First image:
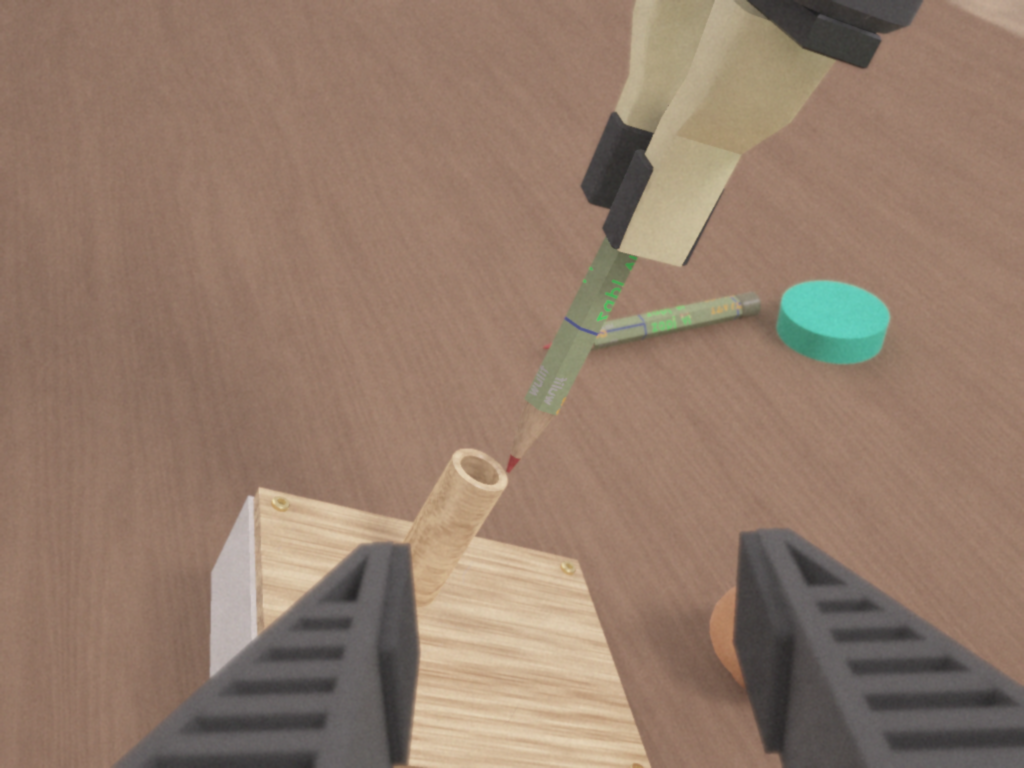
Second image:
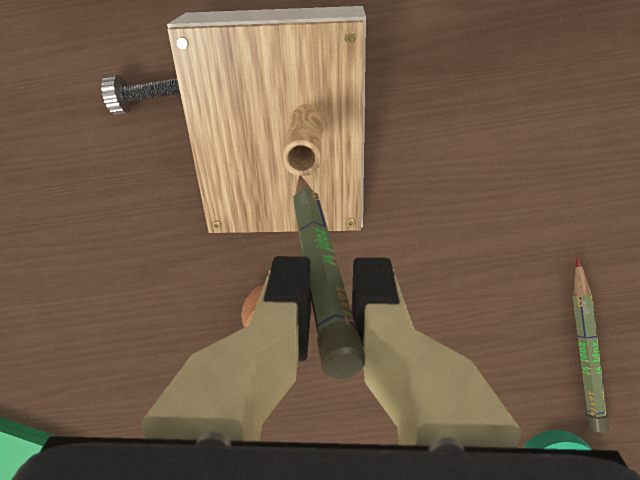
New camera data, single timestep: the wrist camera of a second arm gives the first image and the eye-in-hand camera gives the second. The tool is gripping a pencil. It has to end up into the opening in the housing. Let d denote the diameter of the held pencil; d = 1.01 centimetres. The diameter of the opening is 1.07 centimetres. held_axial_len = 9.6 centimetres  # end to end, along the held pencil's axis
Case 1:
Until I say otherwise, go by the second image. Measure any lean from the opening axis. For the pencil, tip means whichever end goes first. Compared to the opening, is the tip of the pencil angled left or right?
Left.

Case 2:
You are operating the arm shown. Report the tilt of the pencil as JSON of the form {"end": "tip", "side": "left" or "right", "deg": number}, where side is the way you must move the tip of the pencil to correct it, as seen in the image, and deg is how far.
{"end": "tip", "side": "right", "deg": 9}

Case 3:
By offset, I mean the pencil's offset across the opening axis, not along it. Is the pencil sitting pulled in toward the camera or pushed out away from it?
Pushed out away from the camera, 6.6 mm.

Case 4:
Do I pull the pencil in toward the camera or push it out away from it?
Pull it in toward the camera, 6.6 mm.

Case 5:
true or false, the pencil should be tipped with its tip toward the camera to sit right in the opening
true
